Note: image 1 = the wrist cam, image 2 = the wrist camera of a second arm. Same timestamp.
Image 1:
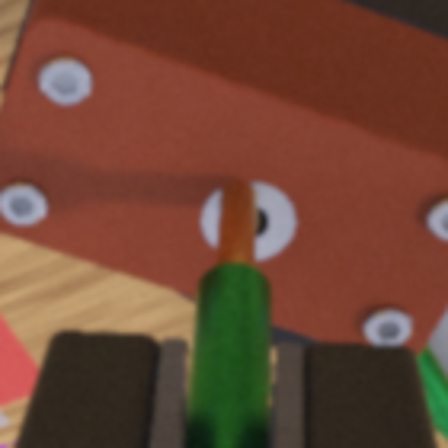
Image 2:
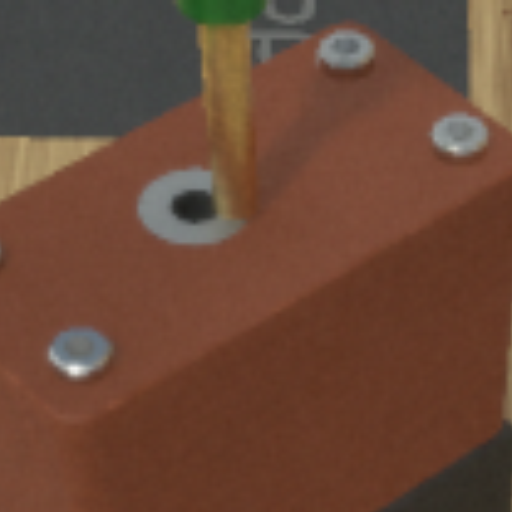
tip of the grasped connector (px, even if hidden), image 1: (238, 193)
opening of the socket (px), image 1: (248, 221)
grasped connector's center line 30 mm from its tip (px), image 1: (230, 371)
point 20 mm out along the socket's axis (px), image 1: (244, 334)
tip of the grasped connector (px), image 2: (236, 211)
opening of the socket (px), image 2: (195, 206)
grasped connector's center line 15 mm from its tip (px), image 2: (224, 37)
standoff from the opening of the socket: 0.1 mm
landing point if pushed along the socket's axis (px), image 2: (236, 212)
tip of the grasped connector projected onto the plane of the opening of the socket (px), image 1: (238, 192)
